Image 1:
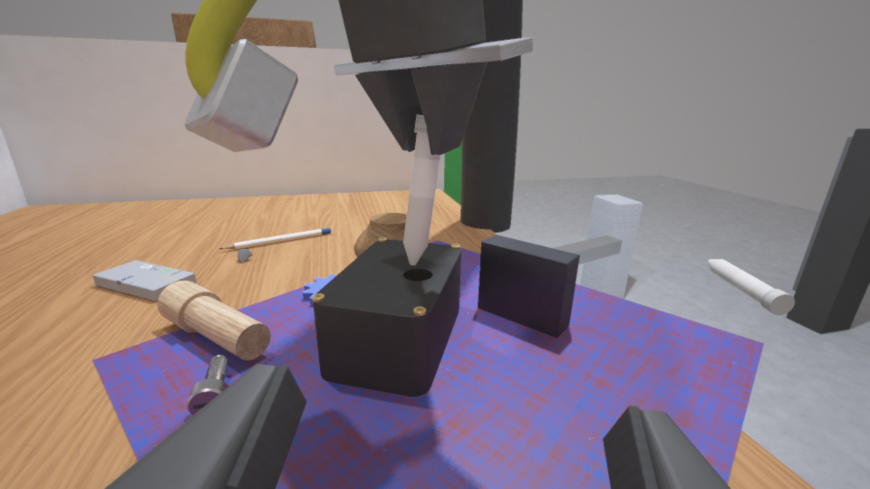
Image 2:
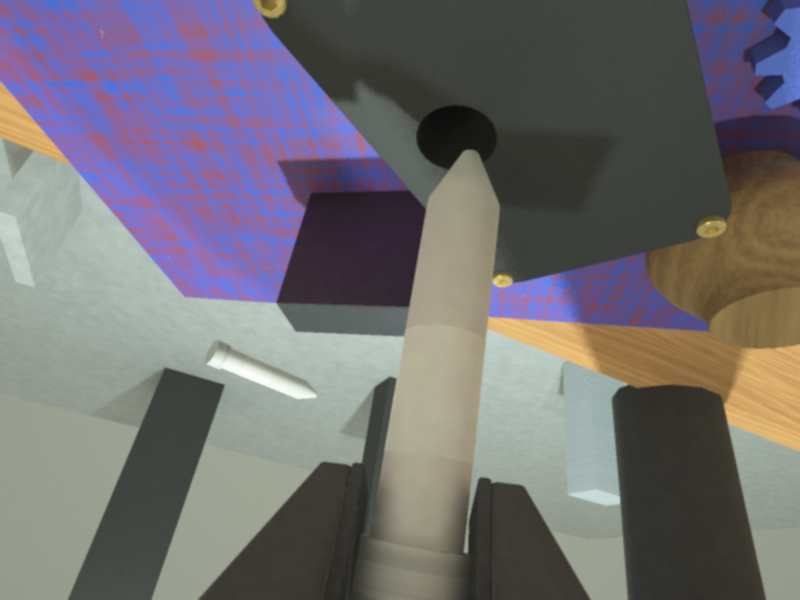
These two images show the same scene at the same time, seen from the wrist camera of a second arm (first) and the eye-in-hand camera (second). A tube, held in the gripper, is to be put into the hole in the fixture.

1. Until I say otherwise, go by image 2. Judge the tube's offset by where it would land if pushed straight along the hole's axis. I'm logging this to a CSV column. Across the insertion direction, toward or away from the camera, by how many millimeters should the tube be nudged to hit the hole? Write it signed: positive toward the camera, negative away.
-1.2
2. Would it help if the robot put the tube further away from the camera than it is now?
Yes
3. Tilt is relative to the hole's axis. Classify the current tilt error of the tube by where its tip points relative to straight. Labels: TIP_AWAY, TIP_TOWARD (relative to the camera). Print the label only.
TIP_TOWARD
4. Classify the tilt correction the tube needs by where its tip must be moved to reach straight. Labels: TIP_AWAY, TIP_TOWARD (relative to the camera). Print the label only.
TIP_AWAY
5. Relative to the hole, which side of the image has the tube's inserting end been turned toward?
Right
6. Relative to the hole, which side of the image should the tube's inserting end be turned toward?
Left
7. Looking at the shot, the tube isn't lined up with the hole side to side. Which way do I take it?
Left
